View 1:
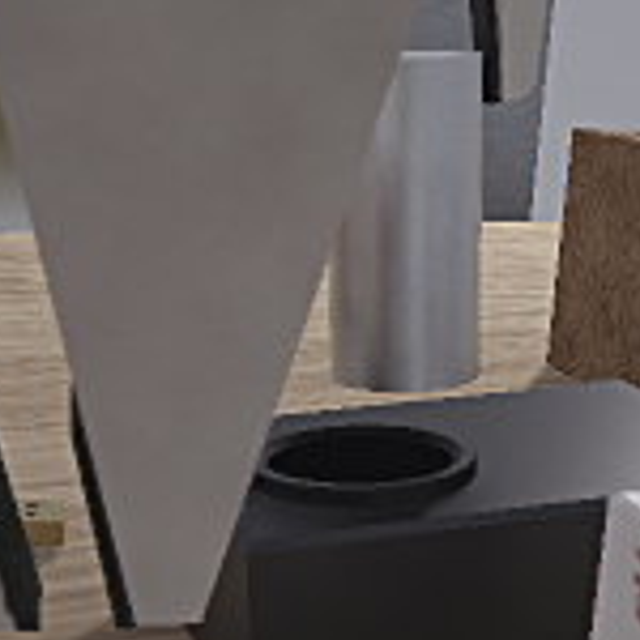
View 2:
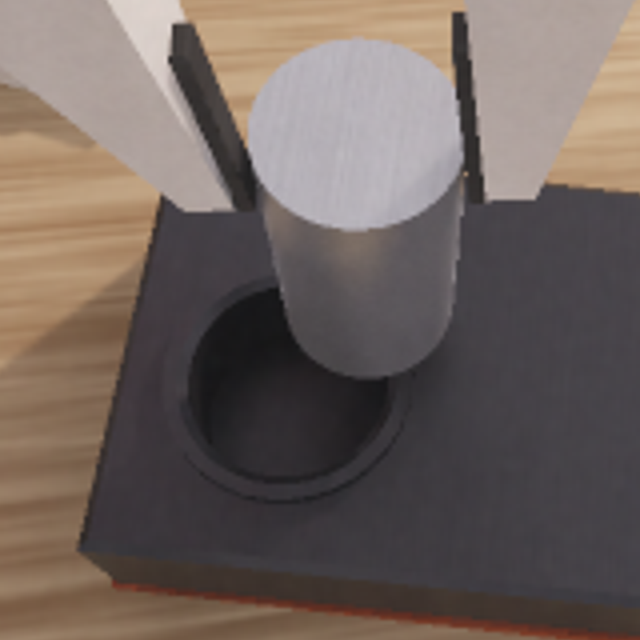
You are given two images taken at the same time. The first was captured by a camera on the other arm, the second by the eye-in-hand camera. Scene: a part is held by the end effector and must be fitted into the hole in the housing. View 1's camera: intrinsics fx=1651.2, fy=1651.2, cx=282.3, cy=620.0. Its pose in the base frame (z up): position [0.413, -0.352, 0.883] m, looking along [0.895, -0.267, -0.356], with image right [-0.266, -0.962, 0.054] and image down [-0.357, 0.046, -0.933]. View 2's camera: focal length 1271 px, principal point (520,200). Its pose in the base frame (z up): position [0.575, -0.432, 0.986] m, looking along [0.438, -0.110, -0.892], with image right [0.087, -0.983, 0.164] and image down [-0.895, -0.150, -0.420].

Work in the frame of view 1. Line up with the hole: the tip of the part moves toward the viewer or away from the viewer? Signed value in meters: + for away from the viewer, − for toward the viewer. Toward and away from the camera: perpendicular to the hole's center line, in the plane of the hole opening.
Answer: -0.0113
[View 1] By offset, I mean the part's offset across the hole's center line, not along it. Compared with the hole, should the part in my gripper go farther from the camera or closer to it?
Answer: It should go closer to the camera.
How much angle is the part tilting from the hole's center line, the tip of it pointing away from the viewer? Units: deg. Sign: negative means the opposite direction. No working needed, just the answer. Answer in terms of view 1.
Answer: -1
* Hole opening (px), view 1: (360,452)
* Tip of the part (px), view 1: (404,375)
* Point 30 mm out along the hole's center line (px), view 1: (356,233)
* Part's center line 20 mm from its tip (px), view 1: (404,233)
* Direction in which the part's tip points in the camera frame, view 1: [0.03, 0.93, 0.37]
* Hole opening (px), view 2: (288,375)
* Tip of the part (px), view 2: (369,298)
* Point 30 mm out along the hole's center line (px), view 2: (264,290)
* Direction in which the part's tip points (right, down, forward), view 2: [-0.08, 0.44, 0.89]
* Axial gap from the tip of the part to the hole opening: 0.0081 m
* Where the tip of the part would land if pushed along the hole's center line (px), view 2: (371,320)
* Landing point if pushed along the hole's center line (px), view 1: (404,429)
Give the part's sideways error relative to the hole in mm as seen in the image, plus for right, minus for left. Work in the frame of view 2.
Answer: +11.9 mm
